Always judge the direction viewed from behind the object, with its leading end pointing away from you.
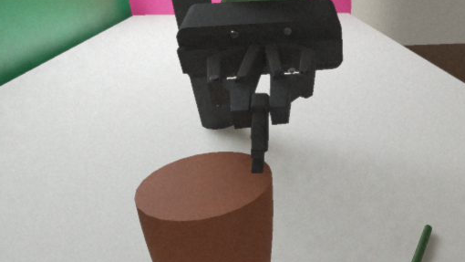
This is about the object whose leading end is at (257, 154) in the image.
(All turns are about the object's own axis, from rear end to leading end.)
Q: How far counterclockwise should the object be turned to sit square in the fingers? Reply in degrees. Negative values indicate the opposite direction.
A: -7

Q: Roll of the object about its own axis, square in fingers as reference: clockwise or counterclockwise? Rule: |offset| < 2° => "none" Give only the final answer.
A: Counterclockwise
